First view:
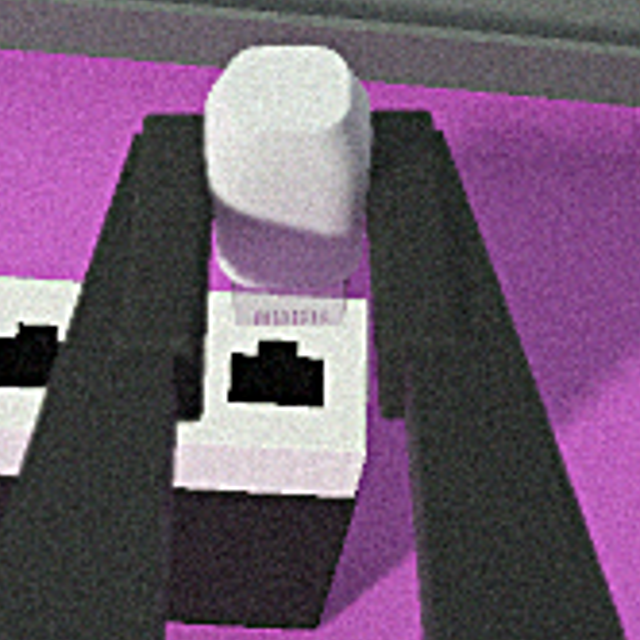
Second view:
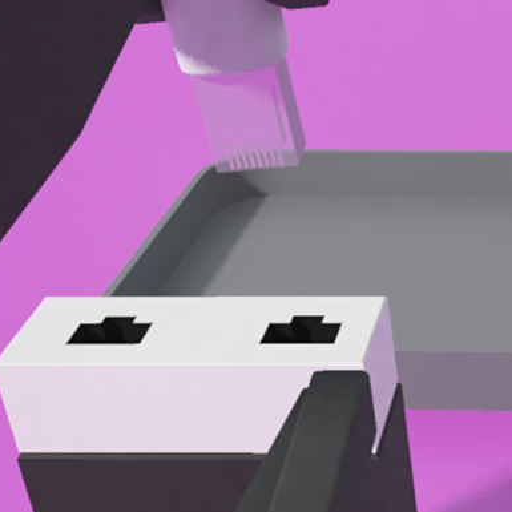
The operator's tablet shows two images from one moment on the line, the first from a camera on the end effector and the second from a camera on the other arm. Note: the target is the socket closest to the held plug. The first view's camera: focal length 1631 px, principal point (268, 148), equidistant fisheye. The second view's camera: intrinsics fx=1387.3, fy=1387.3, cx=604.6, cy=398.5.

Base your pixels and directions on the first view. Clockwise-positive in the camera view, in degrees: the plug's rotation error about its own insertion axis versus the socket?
-3°

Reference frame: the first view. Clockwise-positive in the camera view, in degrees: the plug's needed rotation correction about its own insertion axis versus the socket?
3°

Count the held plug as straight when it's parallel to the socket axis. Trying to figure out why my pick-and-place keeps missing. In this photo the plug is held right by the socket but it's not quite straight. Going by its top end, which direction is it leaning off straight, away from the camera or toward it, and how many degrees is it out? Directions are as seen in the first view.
Toward the camera, 4°

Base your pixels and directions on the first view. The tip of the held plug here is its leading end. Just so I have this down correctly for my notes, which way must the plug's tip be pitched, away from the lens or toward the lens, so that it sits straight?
Toward

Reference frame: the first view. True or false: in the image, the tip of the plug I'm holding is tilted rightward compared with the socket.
True

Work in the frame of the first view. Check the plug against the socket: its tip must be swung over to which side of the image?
Left

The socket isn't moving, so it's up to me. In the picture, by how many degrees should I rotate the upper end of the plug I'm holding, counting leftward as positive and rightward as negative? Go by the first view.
-3°

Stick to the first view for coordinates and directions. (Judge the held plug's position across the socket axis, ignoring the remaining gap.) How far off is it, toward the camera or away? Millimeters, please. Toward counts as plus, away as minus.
+4 mm
